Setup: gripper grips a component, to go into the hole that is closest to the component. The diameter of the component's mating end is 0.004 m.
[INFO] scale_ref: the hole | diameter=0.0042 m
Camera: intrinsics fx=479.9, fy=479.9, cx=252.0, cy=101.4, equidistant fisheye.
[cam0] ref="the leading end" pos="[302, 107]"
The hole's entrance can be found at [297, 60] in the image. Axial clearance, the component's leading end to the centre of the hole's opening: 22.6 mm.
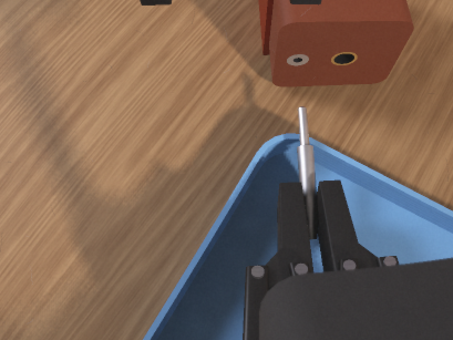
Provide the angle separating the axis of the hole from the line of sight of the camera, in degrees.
60°
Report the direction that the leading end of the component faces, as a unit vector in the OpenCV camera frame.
[-0.04, -0.94, 0.35]
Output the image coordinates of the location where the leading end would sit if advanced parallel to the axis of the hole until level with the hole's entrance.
[296, 62]
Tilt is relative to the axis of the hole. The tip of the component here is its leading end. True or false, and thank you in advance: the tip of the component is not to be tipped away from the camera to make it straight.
False
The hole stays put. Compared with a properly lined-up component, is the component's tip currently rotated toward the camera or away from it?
The tip is rotated 4° toward the camera.
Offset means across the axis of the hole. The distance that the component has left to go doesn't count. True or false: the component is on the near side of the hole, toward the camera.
False
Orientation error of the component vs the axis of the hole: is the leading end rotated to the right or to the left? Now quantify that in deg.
Right, 2°
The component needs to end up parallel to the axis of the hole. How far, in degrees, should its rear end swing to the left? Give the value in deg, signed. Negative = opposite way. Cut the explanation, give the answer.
-2
